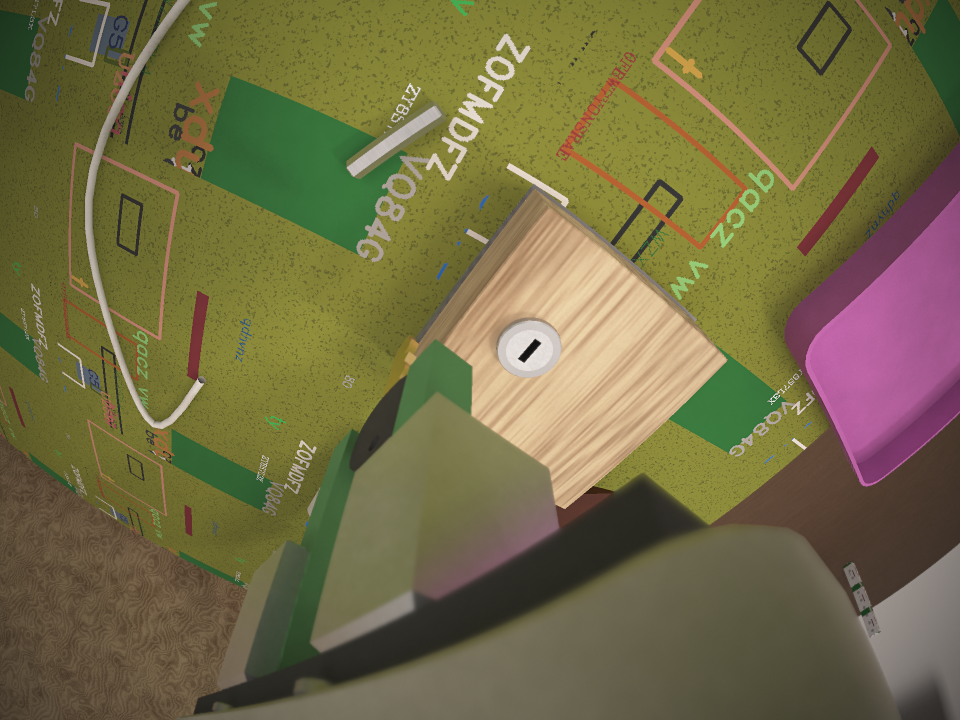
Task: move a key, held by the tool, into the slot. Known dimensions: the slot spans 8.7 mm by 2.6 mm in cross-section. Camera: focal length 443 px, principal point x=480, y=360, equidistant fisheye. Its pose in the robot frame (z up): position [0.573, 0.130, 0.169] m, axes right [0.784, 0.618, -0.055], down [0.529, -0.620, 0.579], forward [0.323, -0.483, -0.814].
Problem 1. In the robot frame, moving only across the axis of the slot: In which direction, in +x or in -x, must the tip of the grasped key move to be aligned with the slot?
+x
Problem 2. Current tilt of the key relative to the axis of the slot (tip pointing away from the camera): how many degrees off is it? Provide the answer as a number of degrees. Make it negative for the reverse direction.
0
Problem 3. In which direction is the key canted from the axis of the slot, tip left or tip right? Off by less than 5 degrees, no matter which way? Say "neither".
neither
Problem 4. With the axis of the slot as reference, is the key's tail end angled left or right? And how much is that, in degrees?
0 degrees
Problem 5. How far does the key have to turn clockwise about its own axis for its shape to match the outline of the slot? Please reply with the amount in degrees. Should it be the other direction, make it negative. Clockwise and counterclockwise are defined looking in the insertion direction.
-6
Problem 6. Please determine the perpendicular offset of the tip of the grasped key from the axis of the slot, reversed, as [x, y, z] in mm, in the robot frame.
[32.3, 14.8, -1.3]
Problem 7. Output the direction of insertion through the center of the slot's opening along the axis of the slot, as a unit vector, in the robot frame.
[0.01, -0.10, -1.00]
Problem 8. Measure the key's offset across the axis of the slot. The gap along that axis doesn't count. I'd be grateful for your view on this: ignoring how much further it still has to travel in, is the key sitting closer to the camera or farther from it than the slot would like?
closer
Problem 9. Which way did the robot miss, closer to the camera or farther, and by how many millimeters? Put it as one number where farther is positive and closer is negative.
-7.2 mm
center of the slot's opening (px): x=529, y=350
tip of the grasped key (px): x=410, y=340
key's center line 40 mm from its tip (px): x=384, y=433
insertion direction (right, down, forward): [0.00, -0.51, 0.86]
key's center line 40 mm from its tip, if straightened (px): x=384, y=433
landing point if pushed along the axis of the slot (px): x=414, y=326
